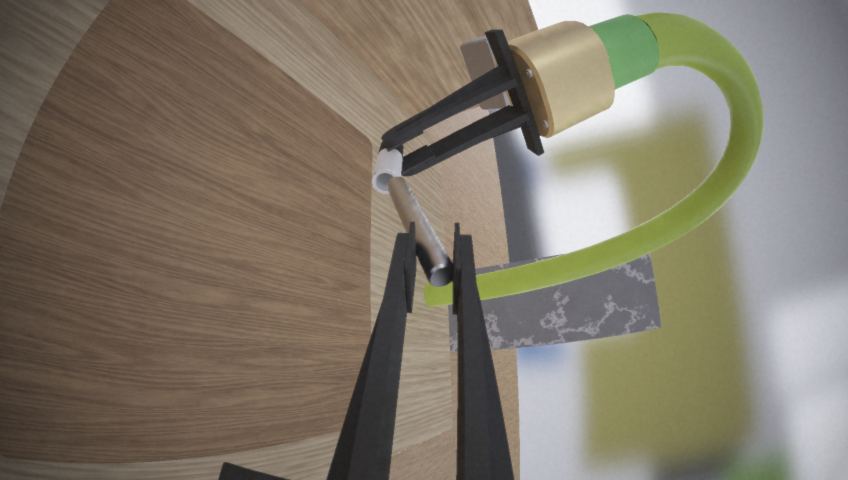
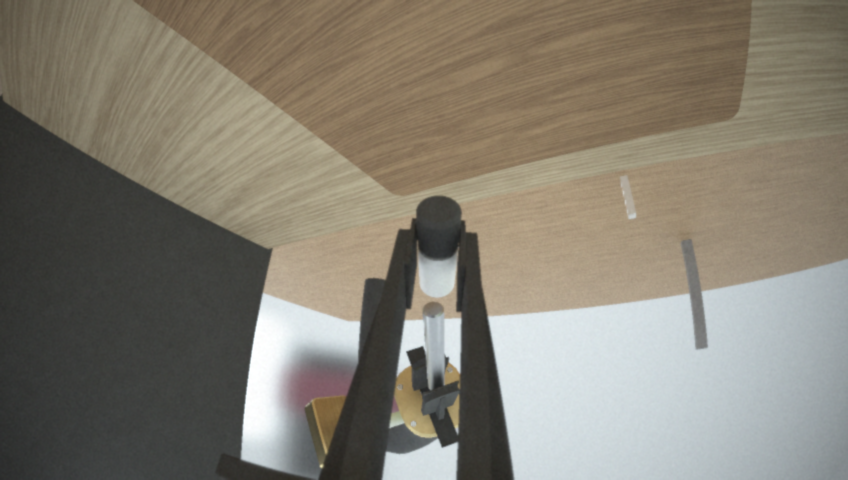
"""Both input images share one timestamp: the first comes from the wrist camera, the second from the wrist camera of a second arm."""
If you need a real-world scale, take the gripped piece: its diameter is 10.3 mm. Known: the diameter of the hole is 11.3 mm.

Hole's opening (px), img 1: (385, 182)
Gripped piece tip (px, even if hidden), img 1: (396, 184)
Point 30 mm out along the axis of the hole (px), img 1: (380, 213)
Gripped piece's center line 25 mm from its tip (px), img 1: (407, 207)
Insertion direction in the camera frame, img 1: [-0.01, -0.63, 0.78]
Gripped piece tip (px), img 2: (433, 308)
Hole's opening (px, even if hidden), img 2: (436, 282)
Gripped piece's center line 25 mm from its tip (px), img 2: (434, 340)
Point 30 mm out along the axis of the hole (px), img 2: (436, 310)
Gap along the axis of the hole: 1.08 cm
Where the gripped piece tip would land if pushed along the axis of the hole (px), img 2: (433, 297)
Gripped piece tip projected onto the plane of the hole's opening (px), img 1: (397, 174)
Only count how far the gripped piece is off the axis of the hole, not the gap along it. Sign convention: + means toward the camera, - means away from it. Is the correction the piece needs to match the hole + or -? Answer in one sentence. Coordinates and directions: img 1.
The correction is -.
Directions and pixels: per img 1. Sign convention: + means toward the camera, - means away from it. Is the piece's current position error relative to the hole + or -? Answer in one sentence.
The error is +.
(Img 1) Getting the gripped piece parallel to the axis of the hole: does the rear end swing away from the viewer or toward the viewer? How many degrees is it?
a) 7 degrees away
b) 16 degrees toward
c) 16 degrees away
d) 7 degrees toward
a
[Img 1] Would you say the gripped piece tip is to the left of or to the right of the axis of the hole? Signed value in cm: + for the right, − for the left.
0.57
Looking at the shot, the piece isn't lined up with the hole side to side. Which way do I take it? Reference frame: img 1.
Left
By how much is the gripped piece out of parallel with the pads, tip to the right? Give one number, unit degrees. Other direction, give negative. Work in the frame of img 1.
-19
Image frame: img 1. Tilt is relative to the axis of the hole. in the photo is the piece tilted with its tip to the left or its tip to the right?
left
